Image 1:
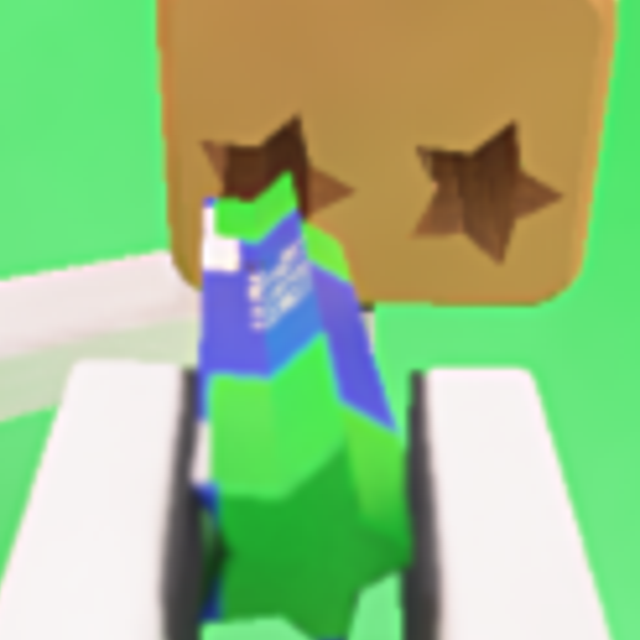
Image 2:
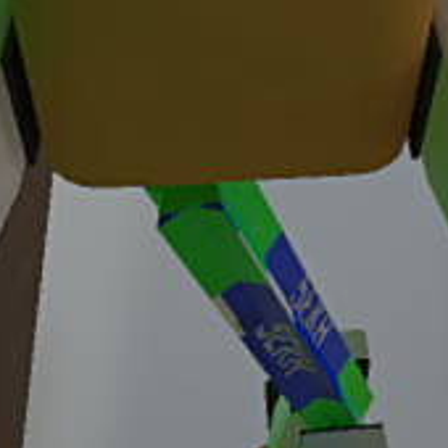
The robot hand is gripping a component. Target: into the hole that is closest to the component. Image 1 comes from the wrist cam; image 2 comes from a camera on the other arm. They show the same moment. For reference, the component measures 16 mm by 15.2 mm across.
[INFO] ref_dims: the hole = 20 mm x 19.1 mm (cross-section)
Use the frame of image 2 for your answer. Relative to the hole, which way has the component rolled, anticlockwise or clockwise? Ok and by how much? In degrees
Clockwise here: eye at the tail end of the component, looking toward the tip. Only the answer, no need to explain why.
0 deg
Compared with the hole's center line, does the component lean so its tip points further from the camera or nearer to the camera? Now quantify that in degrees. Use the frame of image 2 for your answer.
Nearer, 2 deg
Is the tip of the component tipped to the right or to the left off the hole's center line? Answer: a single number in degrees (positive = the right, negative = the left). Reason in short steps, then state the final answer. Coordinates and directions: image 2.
Tip at (187, 178)
50 mm back along its center line: (285, 328)
If it were straight, that would be at (198, 354)
The difference has a component of 88.1 px to the right
At about 5.41 px/mm, that's 88.1 / 5.41 = 16.3 mm
Its tail end leans asin(16.3 / 50) = 19° that way, so its tip points to the left
=> -19
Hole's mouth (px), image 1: (271, 189)
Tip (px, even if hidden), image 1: (266, 241)
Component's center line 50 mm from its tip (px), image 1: (279, 356)
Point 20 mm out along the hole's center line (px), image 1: (267, 277)
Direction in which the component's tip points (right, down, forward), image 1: [-0.10, -0.42, 0.90]
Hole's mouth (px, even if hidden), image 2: (185, 119)
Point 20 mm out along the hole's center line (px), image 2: (191, 212)
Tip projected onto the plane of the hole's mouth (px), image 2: (183, 121)
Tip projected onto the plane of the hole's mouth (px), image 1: (268, 191)
